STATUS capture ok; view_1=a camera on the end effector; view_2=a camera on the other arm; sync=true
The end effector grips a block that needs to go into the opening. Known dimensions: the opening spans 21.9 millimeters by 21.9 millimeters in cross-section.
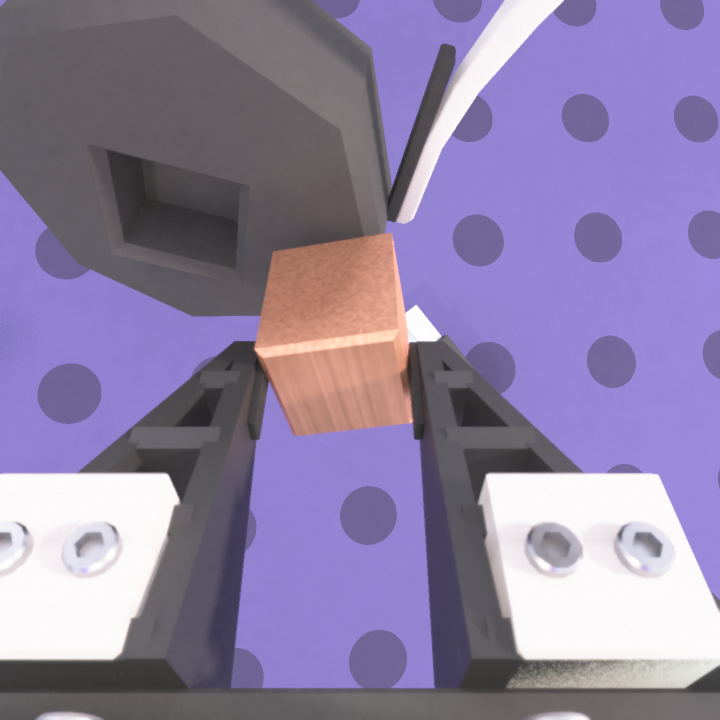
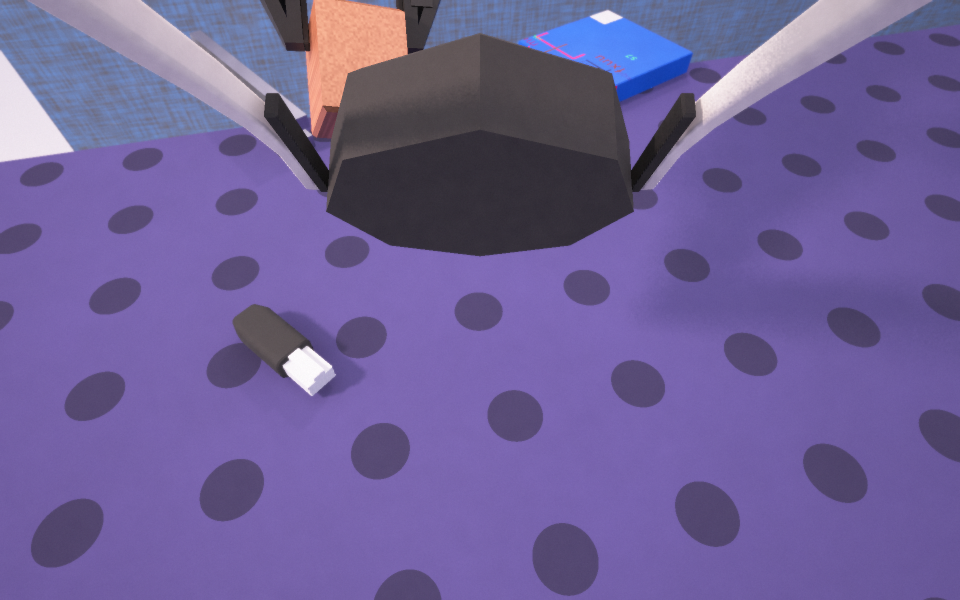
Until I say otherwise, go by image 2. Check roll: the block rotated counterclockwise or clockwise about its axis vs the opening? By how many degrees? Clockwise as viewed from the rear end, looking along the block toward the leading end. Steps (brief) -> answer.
Across its leading end, its midline runs from [321, 125] to [396, 130]
Matched to the opening, that would run from [322, 130] to [397, 125]
So it's rolled about 24° counterclockwise
Answer: Counterclockwise, 24°
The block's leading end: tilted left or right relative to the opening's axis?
Right
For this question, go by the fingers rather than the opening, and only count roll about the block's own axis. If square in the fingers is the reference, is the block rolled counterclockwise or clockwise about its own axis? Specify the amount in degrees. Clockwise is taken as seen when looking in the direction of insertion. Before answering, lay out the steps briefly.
Across its leading end, its midline runs from [321, 125] to [396, 130]
Square in the fingers, that would run from [321, 127] to [398, 128]
So it's rolled about 11° counterclockwise
Answer: Counterclockwise, 11°
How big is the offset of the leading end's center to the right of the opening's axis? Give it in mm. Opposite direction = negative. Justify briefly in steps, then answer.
Leading end at [360, 128], opening at [489, 141]
Gap along the axis ≈ 4.1 mm
Pushed straight in, it lands at [359, 143]
Its miss has a component of 130.2 px left
Scale that way ≈ 4.09 px/mm
Offset = 130.2 / 4.09 = 31.8 mm
Answer: -31.8
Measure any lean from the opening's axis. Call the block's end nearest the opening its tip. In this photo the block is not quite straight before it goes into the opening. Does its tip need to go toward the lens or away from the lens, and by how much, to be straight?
Toward the lens, 12°
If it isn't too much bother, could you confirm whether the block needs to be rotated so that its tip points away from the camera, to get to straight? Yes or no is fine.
No
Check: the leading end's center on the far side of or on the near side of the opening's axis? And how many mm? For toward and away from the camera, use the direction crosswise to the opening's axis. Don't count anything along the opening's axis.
Far side, 4.9 mm
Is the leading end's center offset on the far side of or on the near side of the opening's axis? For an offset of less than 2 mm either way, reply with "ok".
Far side
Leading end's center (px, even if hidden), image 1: [344, 286]
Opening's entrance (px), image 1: [174, 223]
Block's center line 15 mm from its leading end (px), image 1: [342, 342]
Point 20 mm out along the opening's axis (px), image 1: [136, 309]
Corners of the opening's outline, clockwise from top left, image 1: [101, 157], [237, 192], [233, 276], [120, 249]
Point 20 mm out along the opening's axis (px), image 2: [489, 68]
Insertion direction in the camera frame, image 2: [0.00, 0.98, -0.21]
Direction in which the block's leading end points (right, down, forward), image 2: [0.07, 1.00, 0.01]
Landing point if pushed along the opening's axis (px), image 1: [347, 269]
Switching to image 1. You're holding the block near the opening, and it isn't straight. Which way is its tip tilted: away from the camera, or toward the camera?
away
